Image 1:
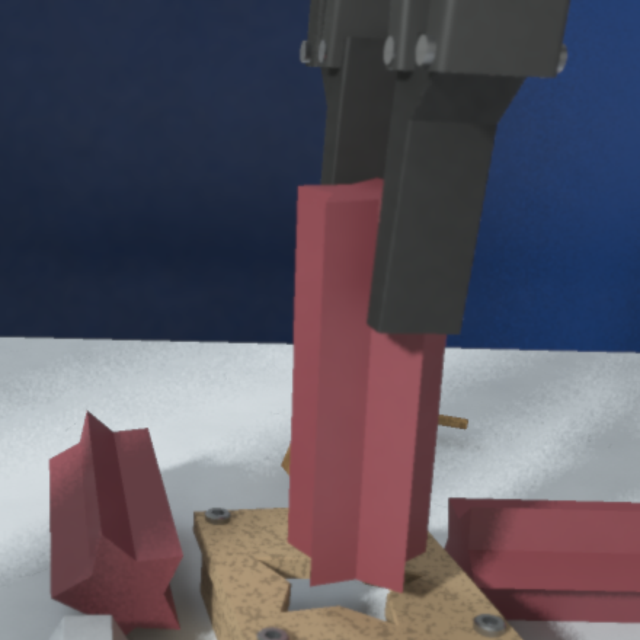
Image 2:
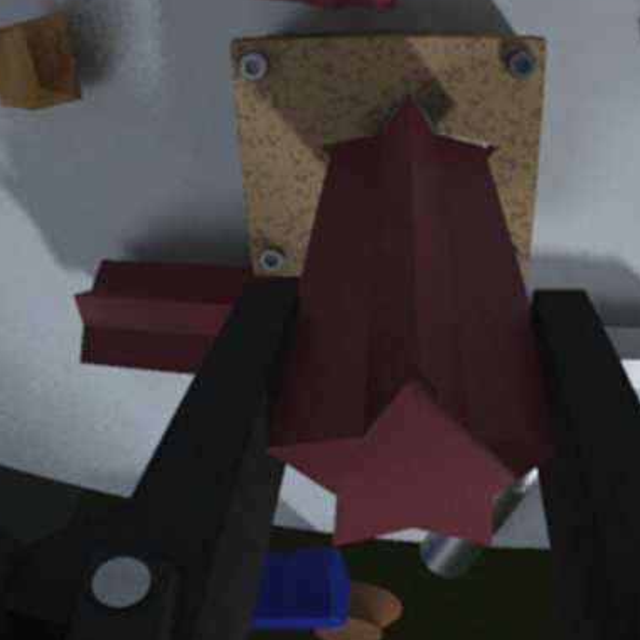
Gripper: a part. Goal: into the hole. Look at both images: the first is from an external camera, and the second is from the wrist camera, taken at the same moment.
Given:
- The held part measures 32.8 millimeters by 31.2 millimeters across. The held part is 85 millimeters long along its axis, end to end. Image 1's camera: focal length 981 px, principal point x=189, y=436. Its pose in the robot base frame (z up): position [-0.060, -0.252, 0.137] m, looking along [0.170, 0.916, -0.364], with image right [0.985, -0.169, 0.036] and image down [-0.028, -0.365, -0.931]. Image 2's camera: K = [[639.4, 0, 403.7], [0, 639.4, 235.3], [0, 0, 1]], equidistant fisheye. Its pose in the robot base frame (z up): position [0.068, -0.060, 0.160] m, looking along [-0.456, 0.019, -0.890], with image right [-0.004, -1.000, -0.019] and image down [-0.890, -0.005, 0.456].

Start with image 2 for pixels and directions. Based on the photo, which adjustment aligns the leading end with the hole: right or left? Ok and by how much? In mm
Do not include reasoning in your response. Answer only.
0 mm

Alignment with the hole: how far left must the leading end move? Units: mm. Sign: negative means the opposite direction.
0

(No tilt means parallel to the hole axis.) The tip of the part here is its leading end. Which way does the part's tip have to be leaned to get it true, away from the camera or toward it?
Away

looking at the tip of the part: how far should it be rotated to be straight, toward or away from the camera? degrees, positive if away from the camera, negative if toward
+3°

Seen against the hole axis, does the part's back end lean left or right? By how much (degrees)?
right, 1°

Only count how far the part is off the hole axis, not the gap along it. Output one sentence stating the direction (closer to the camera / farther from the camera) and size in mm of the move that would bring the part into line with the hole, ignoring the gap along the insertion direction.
Move it 4 mm farther from the camera.

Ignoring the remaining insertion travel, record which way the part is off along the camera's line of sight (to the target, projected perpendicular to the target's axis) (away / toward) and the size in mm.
Toward, 4 mm
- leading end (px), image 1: x=355, y=558
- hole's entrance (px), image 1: x=339, y=579
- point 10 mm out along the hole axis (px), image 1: x=343, y=541
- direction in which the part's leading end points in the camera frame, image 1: [0.01, 0.92, 0.39]
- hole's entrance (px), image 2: x=409, y=172
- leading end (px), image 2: x=408, y=166
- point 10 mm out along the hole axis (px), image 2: x=408, y=189
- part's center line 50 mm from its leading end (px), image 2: x=411, y=299
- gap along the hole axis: 5 mm
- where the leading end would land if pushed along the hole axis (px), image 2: x=408, y=158
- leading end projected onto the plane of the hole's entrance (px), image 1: x=353, y=578

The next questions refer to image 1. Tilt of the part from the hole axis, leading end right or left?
right
